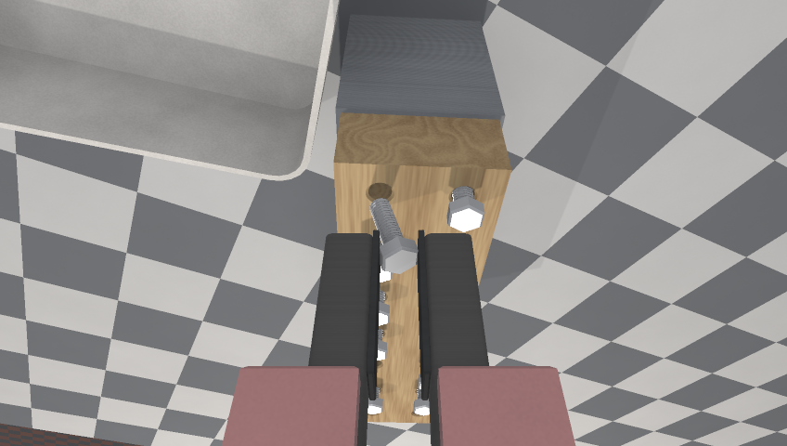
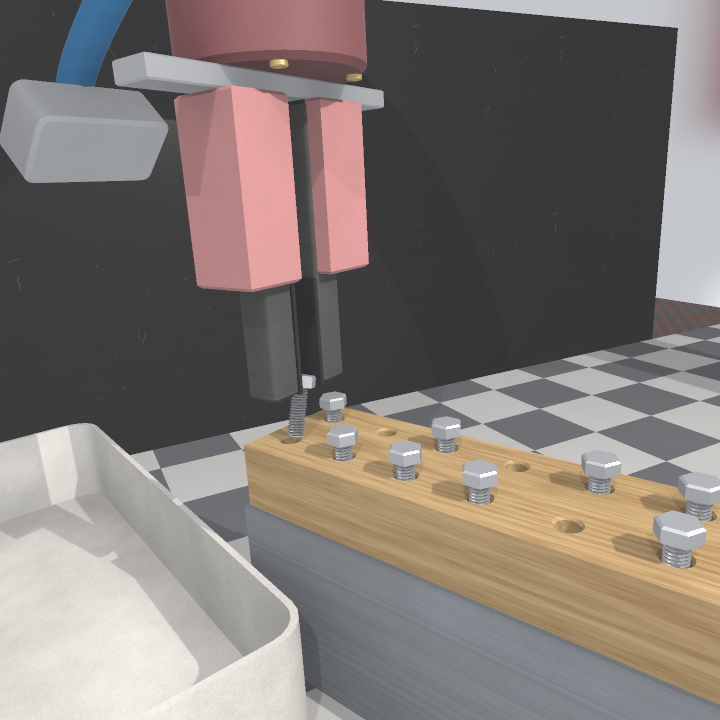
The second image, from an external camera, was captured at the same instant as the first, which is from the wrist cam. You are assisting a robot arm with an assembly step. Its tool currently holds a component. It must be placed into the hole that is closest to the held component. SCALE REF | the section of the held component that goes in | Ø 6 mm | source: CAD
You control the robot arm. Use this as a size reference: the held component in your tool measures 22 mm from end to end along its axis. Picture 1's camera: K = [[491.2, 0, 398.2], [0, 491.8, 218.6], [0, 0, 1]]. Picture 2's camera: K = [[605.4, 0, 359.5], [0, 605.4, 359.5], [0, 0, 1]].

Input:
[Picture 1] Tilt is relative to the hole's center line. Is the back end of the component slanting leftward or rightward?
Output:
It slants rightward.

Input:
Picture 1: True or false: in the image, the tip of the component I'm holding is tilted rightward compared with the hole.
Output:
False

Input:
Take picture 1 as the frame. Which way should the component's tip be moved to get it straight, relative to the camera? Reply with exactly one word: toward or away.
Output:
toward

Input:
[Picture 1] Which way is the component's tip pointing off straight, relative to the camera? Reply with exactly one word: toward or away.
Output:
away

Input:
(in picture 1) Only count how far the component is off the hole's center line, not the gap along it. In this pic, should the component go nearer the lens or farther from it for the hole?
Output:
Nearer

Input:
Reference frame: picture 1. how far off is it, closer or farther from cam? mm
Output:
farther, 2.8 mm

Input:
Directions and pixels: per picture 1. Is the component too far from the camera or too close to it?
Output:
Too far from the camera, by 2.8 mm.
